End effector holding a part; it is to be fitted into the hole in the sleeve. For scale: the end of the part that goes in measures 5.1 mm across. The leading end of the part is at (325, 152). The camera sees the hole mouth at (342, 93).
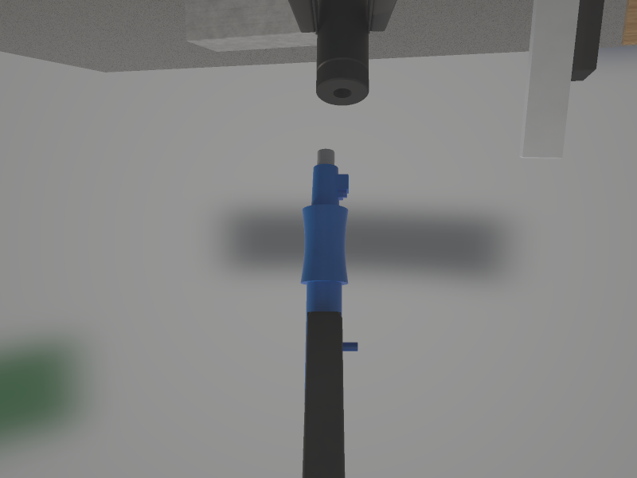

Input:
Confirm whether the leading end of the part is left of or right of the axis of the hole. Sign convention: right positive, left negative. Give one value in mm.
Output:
-5
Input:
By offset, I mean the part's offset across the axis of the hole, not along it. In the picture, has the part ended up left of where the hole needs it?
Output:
Yes
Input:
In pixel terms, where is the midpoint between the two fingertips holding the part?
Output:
(323, 313)
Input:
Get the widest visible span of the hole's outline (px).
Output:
19
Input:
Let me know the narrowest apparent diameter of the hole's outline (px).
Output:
10
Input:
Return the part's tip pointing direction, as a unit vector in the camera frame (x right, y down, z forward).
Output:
[0.01, -0.98, 0.21]
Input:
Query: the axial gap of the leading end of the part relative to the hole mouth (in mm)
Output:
18
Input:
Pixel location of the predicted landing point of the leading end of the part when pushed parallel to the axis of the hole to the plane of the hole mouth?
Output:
(326, 96)
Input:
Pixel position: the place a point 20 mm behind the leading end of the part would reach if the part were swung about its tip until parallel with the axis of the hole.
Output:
(325, 217)
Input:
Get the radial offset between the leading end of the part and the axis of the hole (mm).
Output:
5
